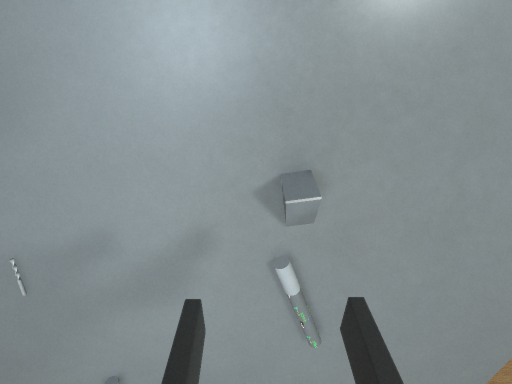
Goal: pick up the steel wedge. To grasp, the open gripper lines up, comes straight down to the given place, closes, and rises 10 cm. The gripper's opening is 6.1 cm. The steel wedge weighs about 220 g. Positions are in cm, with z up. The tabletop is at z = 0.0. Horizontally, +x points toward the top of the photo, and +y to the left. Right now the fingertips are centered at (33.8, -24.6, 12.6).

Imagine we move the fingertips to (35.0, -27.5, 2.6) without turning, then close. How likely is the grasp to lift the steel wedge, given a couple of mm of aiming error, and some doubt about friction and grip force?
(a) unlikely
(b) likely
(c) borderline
c

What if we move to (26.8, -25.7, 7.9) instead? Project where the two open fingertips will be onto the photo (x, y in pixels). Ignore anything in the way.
(237, 318) and (323, 317)

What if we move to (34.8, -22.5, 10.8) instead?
(160, 268) and (290, 267)

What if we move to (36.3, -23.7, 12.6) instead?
(174, 276) and (331, 274)
